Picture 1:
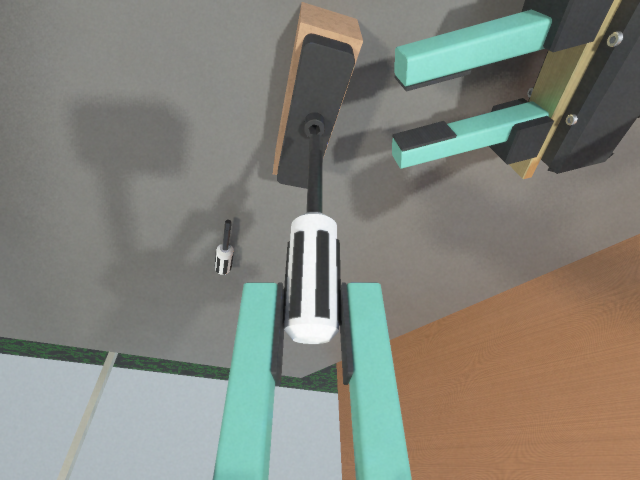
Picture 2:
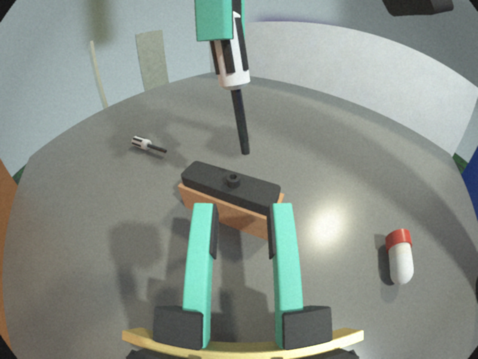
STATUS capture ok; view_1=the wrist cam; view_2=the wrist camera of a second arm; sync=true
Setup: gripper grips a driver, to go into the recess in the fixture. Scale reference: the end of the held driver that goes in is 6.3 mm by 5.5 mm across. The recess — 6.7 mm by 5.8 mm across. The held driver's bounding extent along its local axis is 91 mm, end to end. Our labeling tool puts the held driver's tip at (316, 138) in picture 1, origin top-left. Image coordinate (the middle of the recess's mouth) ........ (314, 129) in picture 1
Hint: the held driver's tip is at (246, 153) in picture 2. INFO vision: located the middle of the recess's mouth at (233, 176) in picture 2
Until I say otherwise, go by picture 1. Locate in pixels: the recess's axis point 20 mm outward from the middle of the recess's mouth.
(314, 152)
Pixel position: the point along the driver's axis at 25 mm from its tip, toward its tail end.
(315, 179)
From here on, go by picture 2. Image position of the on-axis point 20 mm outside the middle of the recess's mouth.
(231, 156)
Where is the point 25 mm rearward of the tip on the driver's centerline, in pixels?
(240, 119)
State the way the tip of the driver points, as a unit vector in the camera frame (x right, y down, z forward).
[0.14, 0.76, 0.64]
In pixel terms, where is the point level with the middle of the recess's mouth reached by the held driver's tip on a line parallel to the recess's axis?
(245, 178)
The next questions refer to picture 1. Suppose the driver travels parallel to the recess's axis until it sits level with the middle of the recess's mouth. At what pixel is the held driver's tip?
(315, 111)
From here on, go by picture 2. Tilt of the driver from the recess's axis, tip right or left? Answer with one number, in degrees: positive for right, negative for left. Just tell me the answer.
+7
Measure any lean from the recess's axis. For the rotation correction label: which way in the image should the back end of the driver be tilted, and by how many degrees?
Right, 7°
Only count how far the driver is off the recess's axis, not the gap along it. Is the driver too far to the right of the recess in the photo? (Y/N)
Y
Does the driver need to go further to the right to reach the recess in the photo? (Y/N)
N
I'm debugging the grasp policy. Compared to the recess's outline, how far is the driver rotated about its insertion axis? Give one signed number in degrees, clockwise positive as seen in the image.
-14°
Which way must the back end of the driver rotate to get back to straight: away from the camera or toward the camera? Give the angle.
Toward the camera, 3°
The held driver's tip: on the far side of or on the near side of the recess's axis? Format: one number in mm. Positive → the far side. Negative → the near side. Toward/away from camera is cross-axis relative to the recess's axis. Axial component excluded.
-2.8
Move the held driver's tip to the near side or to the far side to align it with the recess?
Far side
